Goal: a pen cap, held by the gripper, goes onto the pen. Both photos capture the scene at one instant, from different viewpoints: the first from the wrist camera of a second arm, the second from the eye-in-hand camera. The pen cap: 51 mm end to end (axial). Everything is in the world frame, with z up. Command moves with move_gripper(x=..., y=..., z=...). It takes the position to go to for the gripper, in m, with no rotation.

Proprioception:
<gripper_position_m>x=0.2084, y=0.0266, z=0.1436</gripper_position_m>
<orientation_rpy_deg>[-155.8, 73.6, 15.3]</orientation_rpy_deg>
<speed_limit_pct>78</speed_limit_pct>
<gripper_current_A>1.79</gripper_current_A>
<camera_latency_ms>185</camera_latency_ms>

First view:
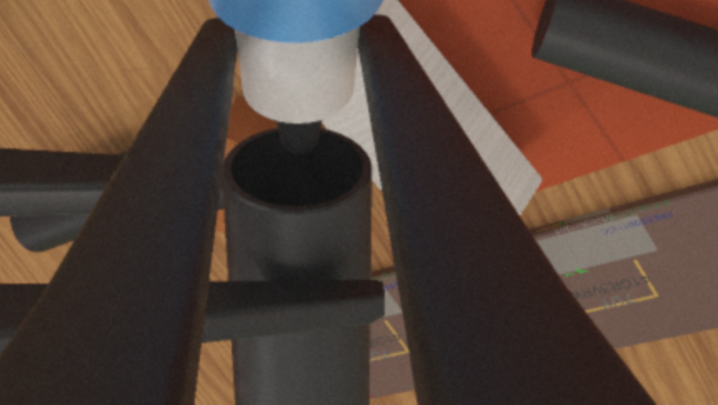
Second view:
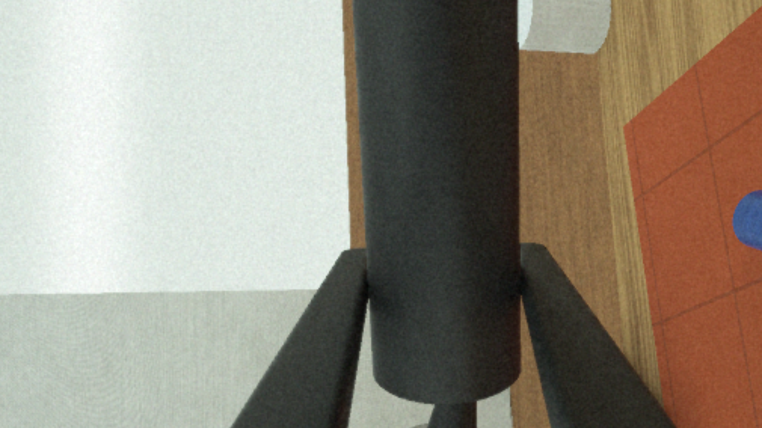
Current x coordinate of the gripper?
0.2084

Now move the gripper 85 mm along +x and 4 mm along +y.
move_gripper(x=0.2934, y=0.0306, z=0.1436)
